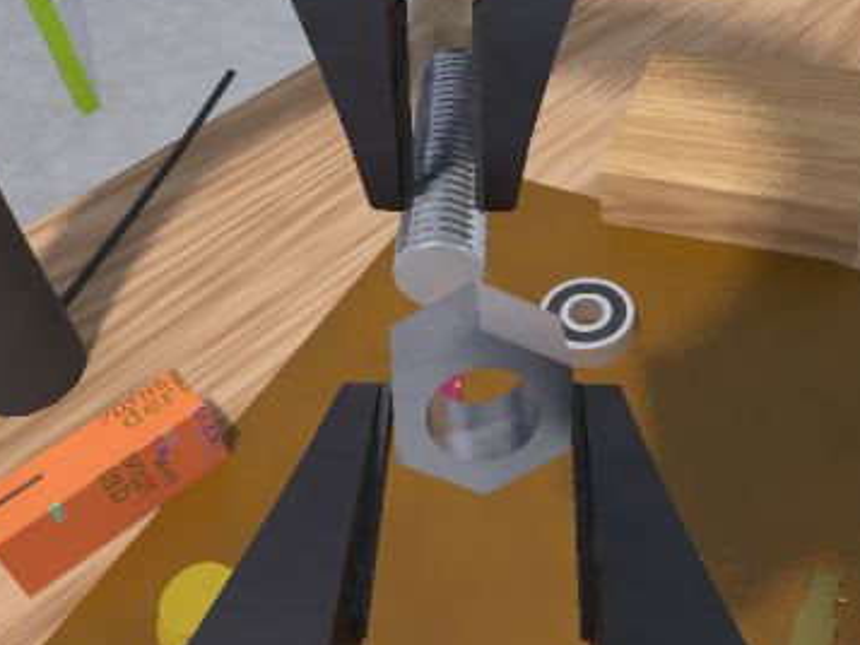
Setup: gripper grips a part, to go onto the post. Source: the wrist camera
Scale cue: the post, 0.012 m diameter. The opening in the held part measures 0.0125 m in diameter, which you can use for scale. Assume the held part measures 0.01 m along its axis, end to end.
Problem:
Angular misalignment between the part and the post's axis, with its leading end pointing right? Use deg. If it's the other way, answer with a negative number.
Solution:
-6

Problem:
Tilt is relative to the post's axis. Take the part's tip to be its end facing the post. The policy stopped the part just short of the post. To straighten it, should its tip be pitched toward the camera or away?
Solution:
Its tip should be pitched toward the camera.

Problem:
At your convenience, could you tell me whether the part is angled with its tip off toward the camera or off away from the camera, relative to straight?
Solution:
Away

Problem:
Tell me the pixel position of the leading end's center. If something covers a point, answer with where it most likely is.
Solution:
(476, 359)

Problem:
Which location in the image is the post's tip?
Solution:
(439, 277)

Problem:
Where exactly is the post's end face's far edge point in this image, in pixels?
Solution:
(437, 309)

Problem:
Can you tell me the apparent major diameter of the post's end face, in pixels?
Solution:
91 px

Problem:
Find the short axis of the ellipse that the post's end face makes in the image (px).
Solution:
66 px

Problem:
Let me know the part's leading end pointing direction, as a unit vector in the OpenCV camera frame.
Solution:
[-0.11, -0.44, 0.89]

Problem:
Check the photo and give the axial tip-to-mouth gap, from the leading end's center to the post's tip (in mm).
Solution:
13.3 mm

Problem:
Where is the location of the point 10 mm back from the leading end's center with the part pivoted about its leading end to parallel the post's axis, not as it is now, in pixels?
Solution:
(473, 428)

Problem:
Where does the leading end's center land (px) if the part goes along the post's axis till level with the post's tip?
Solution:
(480, 280)
